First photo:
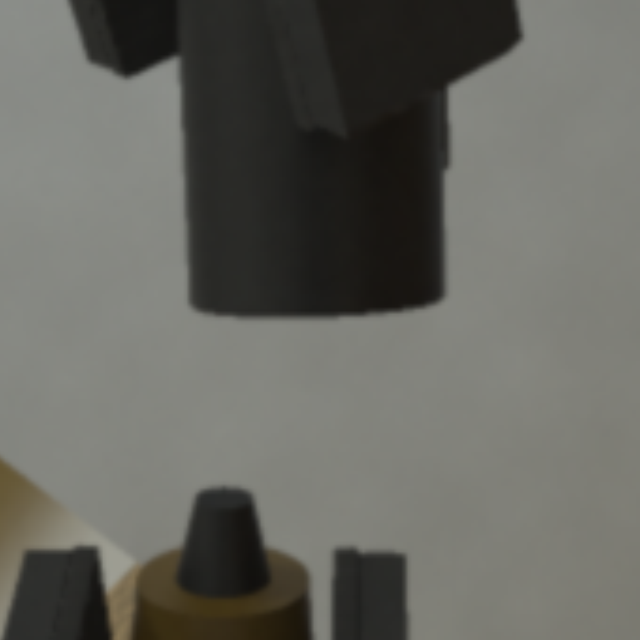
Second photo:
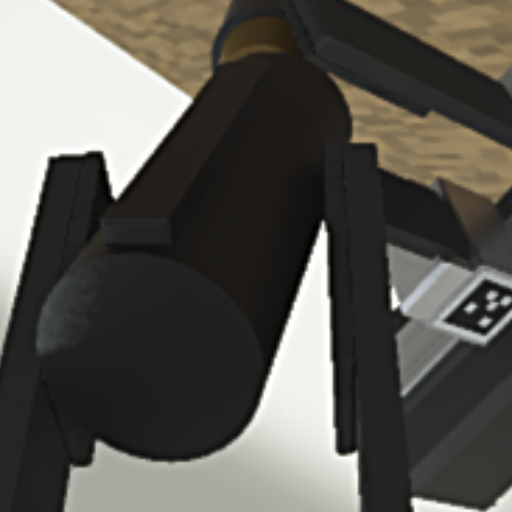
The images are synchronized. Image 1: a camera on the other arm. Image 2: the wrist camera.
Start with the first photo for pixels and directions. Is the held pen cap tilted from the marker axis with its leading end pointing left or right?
Right
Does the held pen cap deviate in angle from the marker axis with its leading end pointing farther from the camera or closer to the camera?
Closer
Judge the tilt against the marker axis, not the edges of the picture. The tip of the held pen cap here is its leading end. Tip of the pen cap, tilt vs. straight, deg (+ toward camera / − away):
7°
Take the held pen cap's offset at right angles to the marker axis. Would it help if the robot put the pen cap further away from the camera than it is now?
Yes
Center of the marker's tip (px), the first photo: [224, 497]
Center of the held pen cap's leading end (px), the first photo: [318, 302]
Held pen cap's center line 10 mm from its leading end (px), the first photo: [313, 173]
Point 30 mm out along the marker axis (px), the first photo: [229, 122]
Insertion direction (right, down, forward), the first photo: [-0.03, 0.98, 0.20]
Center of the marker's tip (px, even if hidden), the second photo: [256, 107]
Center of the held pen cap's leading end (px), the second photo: [276, 122]
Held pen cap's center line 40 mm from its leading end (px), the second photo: [178, 305]
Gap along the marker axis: 16 mm
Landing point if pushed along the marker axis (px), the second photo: [287, 73]
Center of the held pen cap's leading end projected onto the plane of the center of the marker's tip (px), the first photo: [312, 501]
